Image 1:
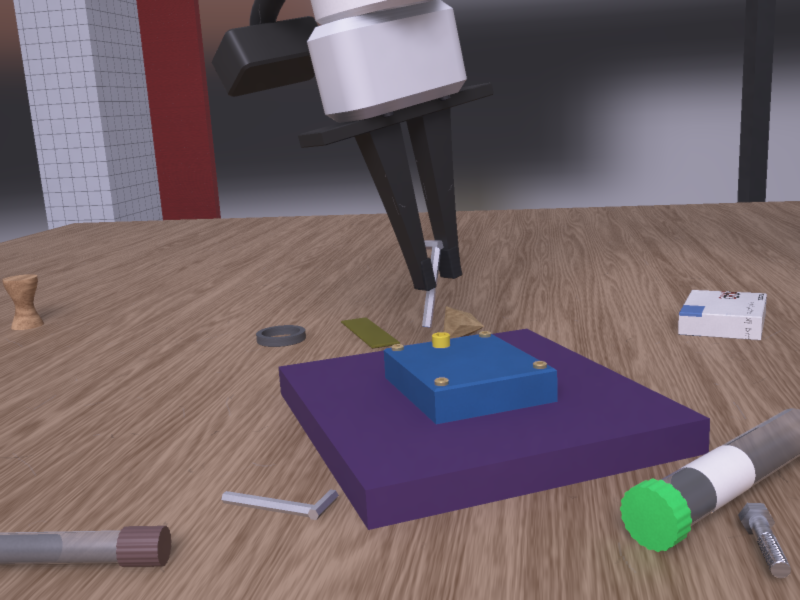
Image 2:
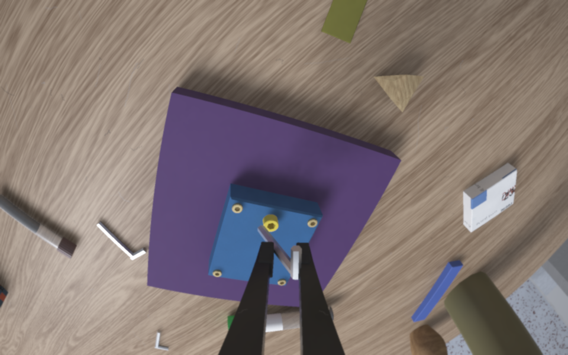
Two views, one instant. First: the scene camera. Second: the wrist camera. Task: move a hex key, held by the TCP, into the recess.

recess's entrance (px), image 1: (440, 334)
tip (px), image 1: (426, 327)
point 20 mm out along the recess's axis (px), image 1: (439, 294)
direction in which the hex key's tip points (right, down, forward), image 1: [-0.13, 0.99, -0.04]
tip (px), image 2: (260, 228)
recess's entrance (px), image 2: (271, 226)
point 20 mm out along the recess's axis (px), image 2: (275, 250)
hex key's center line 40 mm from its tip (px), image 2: (295, 272)
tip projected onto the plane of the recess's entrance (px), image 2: (260, 223)
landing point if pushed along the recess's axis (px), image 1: (427, 336)

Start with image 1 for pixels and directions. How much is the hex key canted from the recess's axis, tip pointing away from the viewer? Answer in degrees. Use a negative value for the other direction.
-16

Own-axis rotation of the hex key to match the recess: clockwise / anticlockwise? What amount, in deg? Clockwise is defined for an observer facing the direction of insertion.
Unclear from this view: probably between 45° clockwise and 12° clockwise. A closer look or another angle would help.

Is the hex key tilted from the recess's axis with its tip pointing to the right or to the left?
left

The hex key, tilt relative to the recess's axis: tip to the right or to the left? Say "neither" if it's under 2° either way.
left

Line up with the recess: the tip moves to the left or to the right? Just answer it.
right

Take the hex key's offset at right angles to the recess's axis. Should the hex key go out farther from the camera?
Yes

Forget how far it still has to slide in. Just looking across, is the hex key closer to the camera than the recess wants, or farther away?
closer
